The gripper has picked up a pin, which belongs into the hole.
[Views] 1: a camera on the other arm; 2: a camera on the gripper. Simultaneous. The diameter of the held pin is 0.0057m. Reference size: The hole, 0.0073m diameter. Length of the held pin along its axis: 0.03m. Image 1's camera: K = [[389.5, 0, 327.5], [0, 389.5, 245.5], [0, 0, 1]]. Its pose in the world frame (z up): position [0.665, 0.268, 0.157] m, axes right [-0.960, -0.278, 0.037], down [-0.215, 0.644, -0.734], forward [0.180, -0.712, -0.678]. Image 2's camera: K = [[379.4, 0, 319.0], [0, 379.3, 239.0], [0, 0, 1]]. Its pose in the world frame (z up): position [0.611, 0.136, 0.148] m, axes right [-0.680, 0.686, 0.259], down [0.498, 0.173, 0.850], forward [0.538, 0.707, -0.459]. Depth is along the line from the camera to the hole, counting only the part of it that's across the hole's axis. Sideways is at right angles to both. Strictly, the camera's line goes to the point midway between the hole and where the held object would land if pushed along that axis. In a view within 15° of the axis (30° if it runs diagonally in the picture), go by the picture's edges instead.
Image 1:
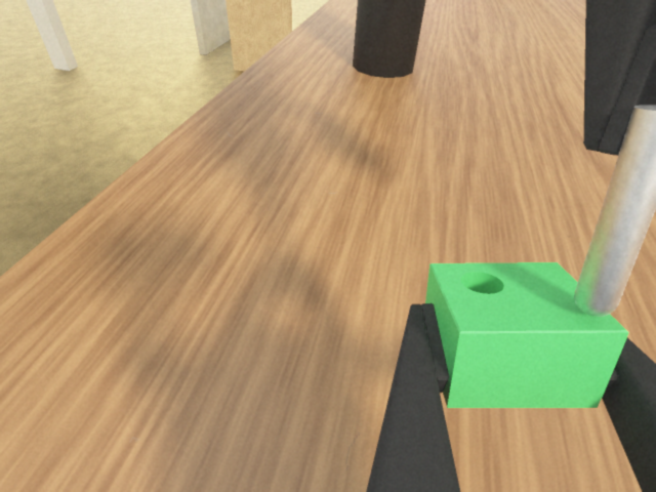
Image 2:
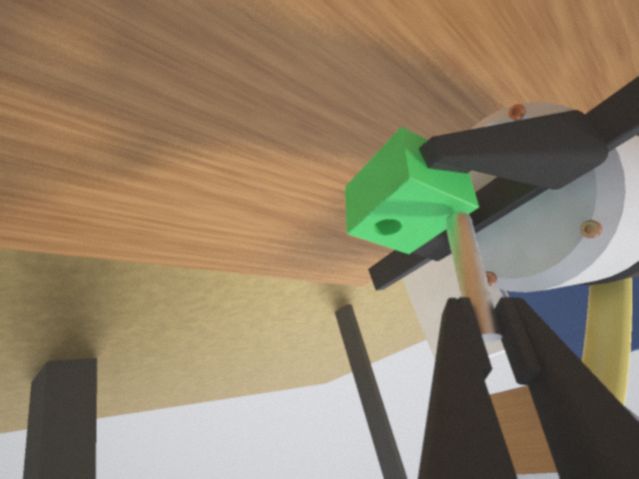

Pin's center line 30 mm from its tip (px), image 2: (485, 338)
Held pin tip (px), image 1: (590, 312)
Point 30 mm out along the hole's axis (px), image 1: (515, 105)

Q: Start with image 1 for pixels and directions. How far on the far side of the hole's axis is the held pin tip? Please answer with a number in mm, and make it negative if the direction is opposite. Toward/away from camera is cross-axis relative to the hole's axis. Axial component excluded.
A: -1.6
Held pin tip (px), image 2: (456, 213)

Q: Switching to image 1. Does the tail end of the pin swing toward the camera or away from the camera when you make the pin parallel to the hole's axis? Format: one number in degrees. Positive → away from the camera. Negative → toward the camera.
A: 0.0
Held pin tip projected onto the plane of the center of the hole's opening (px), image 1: (589, 315)
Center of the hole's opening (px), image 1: (482, 282)
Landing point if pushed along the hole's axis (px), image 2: (455, 211)
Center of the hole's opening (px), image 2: (387, 227)
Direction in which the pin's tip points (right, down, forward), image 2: [0.01, -0.84, 0.54]
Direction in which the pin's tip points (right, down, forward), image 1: [0.02, 0.89, 0.46]
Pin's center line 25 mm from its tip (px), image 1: (648, 150)
